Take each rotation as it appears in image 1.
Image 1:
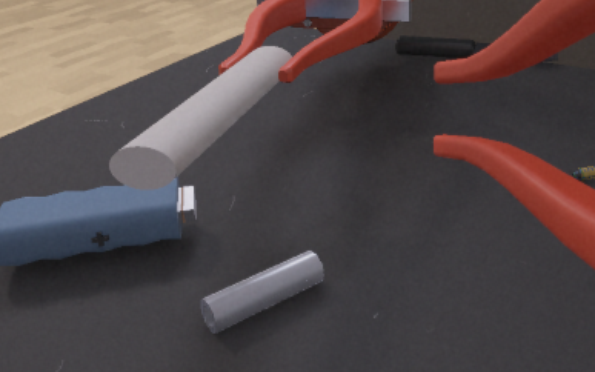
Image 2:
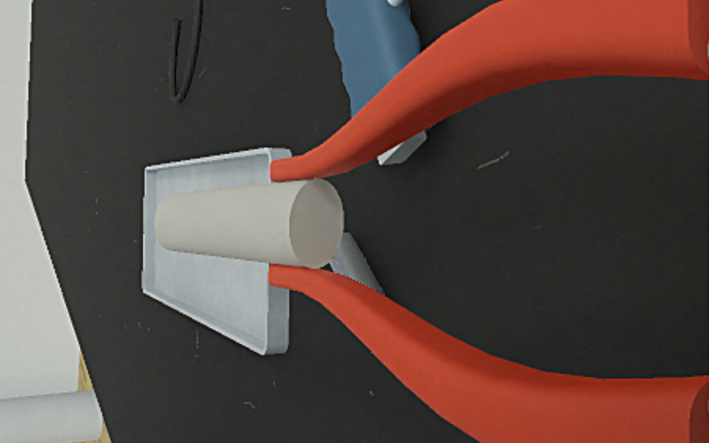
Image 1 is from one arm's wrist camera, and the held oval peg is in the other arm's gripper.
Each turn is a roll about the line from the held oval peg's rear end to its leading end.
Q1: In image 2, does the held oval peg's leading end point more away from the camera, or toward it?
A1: Away
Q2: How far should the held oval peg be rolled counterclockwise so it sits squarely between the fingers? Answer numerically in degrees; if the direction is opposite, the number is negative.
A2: -4
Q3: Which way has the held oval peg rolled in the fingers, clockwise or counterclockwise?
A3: Counterclockwise
